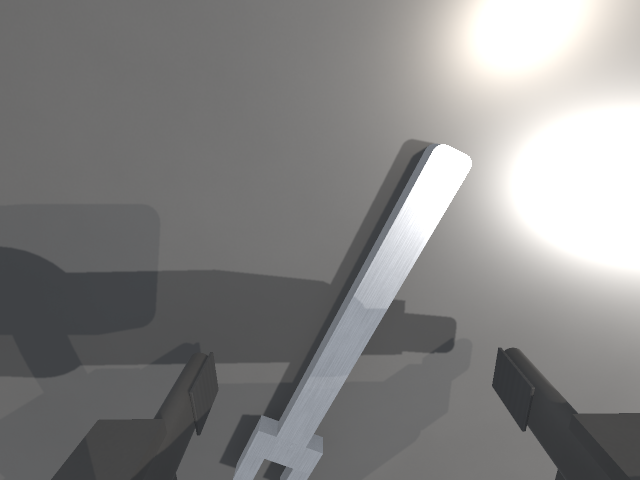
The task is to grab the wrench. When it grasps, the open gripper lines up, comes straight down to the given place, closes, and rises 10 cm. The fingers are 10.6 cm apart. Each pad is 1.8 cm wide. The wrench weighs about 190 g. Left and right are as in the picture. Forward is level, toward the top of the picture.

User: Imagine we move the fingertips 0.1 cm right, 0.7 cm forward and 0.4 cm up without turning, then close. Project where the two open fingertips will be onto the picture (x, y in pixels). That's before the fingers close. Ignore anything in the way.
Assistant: (212, 362) and (504, 357)

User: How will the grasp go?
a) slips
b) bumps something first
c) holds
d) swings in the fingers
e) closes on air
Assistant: e
